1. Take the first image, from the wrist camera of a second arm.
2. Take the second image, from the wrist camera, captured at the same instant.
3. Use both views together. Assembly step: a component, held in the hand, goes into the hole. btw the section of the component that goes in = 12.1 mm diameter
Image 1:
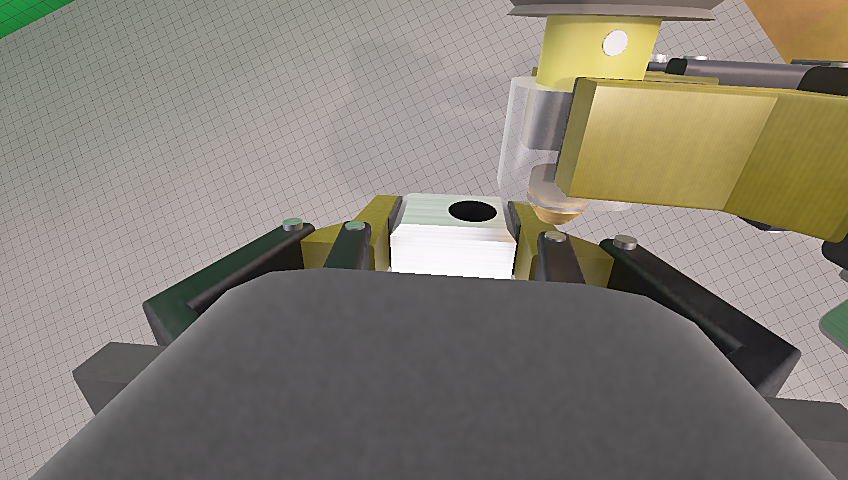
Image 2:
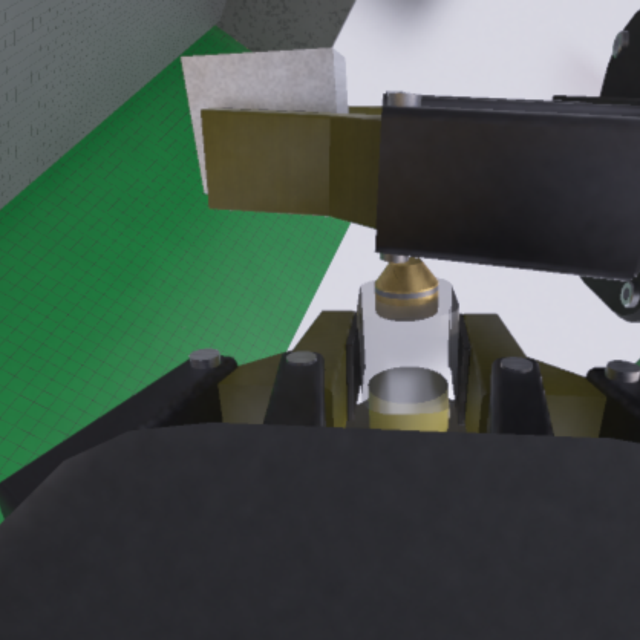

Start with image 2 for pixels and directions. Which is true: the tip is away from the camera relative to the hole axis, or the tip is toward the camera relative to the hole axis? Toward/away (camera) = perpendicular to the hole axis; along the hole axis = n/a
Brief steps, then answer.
Image 2: tip at (405, 261), hole at (285, 192)
Image 1: tip at (552, 217), hole at (472, 210)
Let g be the gap along the axis, d the offset away from image 2's camera, and s the offset to the right in image 2
s ≈ 22.5 mm
In image 2 it looks 13.6 mm out along the axis: 0.99 g - 0.15 d + 0.01 s = 13.6
In image 1 it looks 16.6 mm across the axis (right is positive): -1.0 d - 0.02 s = 16.6
Solving: g = 10.9 mm, d = -17.0 mm
Answer: toward
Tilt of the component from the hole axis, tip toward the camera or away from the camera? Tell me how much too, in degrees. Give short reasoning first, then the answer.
Tip at (405, 261)
30 mm back along its center line: (408, 402)
If it were straight, that would be at (407, 400)
The difference has a component of 2.0 px toward the camera
At about 2.49 px/mm, that's 2.0 / 2.49 = 0.8 mm
Its rear end leans asin(0.8 / 30) = 2° that way, so its tip points away from the camera
Answer: 2 degrees away
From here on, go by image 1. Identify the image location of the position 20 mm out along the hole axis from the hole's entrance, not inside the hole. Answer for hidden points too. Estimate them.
(478, 140)
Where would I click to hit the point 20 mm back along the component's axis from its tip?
(577, 118)
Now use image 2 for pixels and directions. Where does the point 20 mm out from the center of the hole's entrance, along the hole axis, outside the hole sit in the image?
(295, 286)
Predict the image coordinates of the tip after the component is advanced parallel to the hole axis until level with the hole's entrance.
(405, 201)
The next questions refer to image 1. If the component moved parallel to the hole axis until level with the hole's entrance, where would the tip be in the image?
(543, 260)
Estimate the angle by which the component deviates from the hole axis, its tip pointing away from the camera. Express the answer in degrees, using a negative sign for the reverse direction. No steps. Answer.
0
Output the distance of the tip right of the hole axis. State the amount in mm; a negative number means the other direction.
18.9
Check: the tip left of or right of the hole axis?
right
